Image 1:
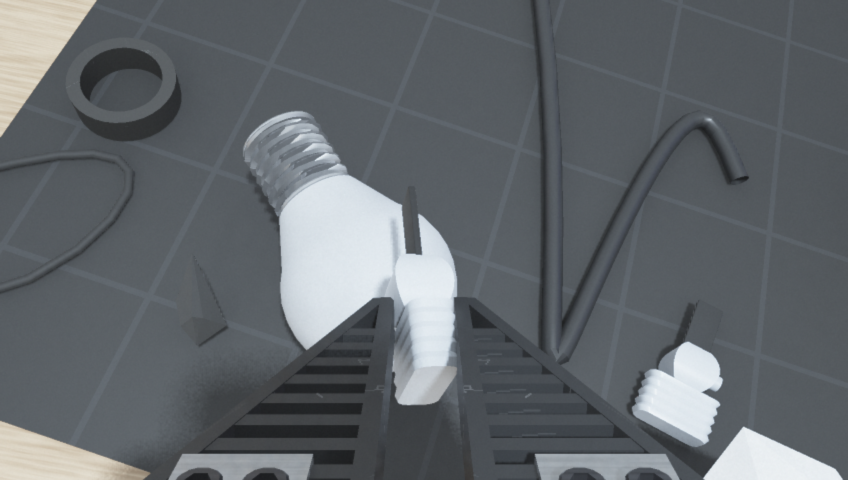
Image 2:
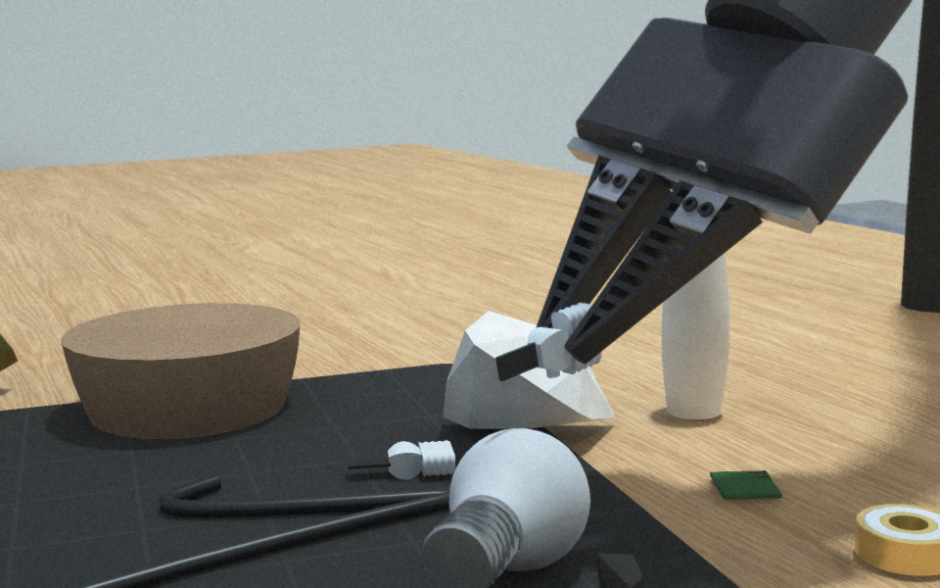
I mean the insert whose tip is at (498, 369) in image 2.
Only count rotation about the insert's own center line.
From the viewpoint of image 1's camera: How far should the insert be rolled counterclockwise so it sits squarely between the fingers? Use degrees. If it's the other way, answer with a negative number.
12
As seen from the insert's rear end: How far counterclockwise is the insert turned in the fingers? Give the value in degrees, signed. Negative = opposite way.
-12
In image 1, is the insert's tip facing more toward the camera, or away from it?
away
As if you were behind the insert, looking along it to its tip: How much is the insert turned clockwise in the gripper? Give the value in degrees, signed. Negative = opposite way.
12
